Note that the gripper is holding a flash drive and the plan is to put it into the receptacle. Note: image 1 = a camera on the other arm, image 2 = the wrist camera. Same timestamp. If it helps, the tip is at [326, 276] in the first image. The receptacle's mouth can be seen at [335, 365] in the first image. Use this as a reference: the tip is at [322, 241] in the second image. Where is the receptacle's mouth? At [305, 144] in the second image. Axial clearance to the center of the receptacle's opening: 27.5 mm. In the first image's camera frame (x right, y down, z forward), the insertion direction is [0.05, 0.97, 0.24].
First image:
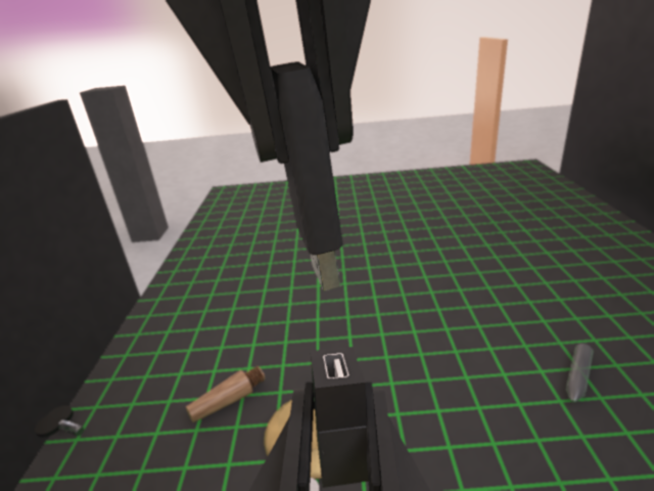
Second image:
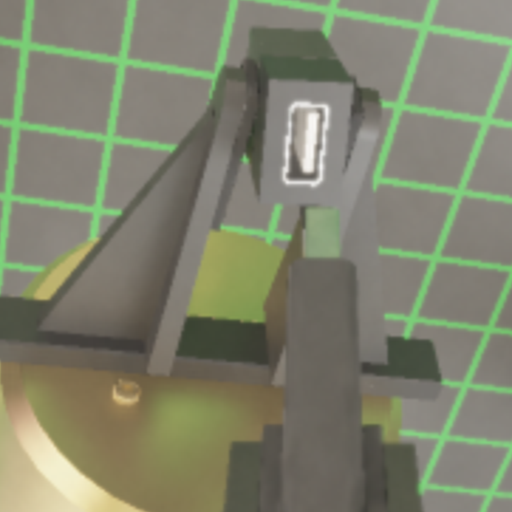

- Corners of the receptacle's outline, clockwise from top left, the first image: [324, 355], [341, 353], [348, 376], [328, 378]
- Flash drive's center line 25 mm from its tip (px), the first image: [310, 187]
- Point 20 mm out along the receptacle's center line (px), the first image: [331, 298]
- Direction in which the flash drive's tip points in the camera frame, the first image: [0.13, 0.84, 0.52]
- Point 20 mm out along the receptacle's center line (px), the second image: [326, 195]
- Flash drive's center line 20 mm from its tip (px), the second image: [322, 354]
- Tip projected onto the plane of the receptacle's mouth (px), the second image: [294, 165]
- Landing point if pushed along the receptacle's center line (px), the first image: [332, 372]

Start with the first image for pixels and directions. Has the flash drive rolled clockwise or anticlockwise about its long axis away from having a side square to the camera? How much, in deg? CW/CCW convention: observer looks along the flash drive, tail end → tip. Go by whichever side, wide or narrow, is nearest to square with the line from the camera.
9 degrees anticlockwise

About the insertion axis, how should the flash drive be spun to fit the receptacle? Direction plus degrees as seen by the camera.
CW 7°

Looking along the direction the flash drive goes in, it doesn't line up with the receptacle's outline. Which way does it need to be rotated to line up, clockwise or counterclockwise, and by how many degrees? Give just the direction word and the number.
clockwise 7

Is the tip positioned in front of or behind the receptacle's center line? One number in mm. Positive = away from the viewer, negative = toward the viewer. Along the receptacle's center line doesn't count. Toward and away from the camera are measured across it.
-3.6

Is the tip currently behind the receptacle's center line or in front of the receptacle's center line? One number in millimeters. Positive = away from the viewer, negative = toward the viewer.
-3.6

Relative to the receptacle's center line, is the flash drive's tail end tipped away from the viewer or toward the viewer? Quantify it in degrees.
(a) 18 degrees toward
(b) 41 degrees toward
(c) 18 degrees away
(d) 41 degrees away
a

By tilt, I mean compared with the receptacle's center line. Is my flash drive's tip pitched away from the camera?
Yes.

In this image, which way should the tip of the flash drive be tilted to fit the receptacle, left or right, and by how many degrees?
Left, 5 degrees

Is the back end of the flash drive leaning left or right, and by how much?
Left, 5°
